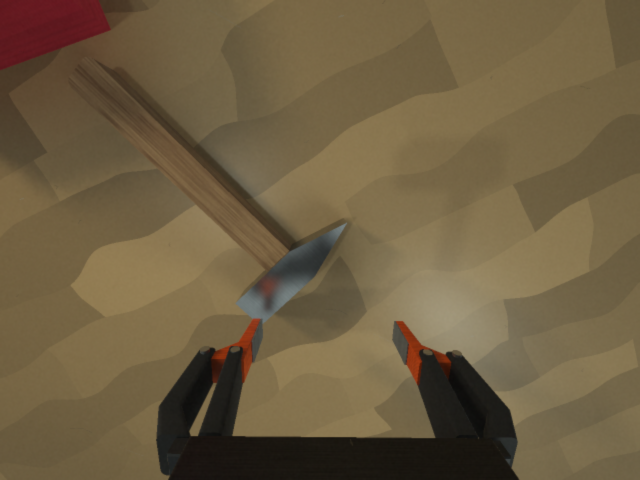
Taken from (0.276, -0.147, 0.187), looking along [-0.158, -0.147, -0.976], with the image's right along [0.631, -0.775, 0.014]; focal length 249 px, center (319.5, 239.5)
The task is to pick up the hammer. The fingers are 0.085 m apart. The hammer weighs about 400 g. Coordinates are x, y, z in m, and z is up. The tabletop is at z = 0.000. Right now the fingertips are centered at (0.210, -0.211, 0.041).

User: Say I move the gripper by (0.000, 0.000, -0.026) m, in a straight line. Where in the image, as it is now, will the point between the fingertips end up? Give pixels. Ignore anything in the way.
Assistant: (326, 309)

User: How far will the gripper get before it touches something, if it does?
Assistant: About 0.017 m
